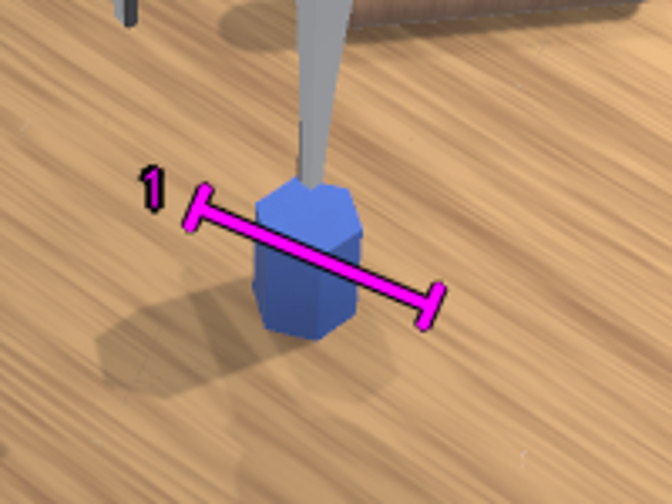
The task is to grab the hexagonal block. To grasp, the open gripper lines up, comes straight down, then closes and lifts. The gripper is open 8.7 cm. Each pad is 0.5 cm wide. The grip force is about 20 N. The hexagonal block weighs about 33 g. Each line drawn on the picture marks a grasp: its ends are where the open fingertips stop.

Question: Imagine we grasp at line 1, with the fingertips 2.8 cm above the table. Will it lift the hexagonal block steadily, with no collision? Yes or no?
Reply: Yes
